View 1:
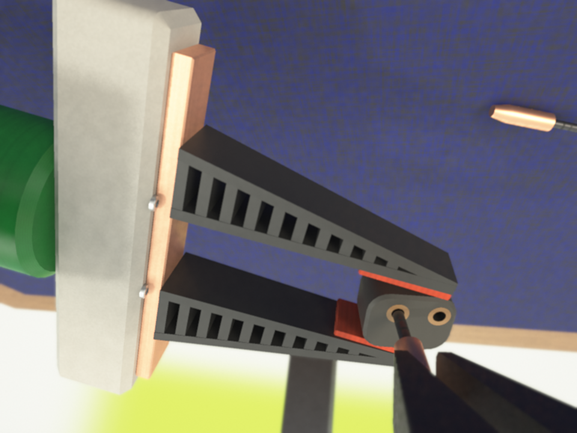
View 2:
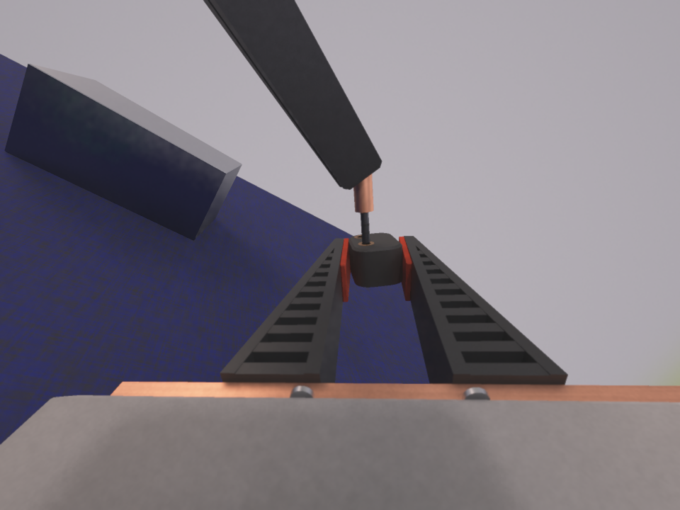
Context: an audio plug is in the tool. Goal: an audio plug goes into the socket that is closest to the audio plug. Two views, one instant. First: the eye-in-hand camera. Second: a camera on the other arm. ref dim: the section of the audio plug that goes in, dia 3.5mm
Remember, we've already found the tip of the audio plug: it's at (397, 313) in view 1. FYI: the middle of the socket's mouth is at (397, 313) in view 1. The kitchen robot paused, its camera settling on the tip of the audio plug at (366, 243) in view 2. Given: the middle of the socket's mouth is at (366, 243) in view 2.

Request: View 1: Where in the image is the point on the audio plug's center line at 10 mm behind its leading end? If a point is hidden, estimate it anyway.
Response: (404, 336)
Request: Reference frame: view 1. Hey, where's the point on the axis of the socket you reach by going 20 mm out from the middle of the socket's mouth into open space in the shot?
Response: (412, 362)
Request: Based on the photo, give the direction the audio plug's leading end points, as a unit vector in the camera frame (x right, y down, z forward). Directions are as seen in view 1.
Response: [0.02, -0.47, 0.88]
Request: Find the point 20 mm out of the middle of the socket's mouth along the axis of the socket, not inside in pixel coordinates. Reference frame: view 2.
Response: (363, 197)
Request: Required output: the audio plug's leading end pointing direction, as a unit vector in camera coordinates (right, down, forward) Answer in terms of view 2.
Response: [0.08, 0.95, 0.29]
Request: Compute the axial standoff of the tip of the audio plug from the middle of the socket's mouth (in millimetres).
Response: 0.1
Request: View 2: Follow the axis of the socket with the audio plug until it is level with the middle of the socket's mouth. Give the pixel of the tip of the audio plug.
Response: (366, 243)
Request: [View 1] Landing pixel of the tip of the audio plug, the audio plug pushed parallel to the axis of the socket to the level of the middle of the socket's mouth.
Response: (397, 313)
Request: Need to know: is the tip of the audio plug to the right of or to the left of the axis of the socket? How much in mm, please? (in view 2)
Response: 0.0 mm
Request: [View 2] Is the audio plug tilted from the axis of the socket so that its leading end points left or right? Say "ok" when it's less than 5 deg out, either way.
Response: ok
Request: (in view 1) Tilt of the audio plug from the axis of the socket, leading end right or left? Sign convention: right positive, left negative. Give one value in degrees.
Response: 0
